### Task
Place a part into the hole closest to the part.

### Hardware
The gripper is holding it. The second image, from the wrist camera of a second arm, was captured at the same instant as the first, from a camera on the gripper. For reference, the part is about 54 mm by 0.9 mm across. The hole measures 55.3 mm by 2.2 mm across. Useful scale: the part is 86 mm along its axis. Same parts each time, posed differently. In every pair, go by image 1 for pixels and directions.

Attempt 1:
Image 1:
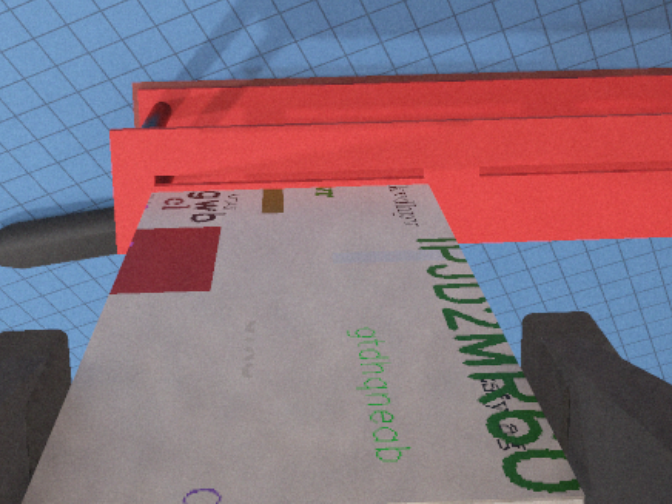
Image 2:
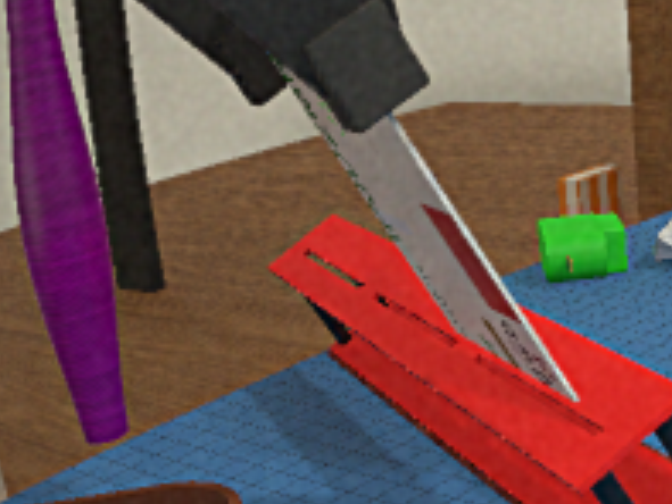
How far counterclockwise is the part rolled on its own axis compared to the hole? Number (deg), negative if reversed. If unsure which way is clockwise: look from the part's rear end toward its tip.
0

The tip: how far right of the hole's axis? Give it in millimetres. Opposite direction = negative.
0.0

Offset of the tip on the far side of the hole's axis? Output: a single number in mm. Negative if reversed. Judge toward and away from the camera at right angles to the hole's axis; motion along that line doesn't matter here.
0.0

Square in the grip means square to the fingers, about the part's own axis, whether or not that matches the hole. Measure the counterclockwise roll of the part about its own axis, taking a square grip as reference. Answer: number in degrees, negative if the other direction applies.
0
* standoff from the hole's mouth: 7.4 mm

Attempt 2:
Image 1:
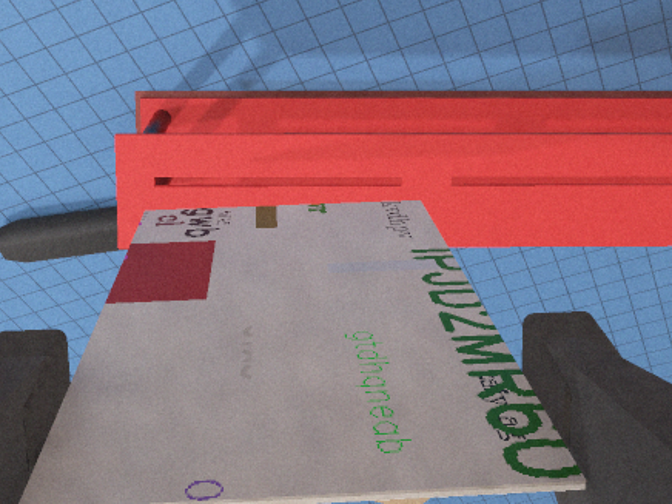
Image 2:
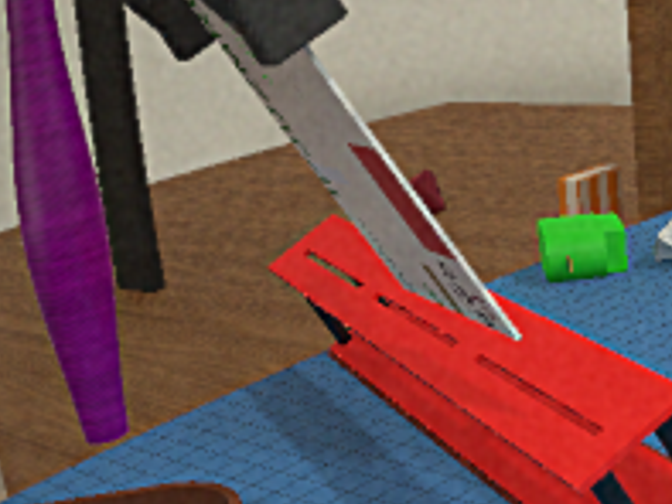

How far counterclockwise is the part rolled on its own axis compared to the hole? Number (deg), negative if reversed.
2

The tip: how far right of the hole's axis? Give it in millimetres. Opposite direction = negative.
1.1

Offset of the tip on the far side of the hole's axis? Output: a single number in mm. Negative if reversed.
-2.8

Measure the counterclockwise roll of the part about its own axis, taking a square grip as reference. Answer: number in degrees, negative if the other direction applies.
0
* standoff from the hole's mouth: 22.9 mm
